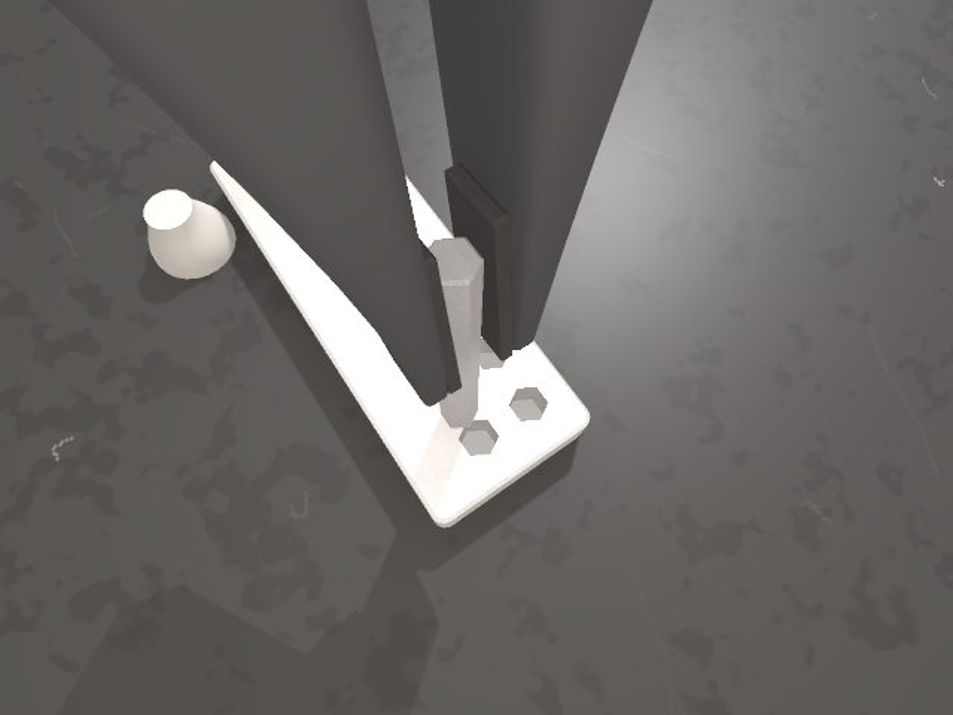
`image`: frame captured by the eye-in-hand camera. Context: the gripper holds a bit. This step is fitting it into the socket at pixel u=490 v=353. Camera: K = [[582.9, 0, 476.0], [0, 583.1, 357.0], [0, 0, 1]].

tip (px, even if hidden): [459, 413]
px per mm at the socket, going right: 4.2
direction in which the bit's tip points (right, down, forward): [-0.01, 0.40, 0.92]
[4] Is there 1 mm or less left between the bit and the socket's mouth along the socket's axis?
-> yes
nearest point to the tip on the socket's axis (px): [490, 352]
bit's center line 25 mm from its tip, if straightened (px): [458, 377]
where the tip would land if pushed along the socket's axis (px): [459, 413]
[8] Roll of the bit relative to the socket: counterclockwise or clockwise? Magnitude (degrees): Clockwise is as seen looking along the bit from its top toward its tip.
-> 0°
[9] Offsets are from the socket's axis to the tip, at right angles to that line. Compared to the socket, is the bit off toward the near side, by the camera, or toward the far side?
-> Toward the near side, 15.1 mm.
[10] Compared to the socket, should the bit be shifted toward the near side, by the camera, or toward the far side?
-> Toward the far side, 15.1 mm.
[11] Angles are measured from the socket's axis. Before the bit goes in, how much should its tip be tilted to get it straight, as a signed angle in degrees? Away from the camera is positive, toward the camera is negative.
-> +3°
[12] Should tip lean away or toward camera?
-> away
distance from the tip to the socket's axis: 16.4 mm
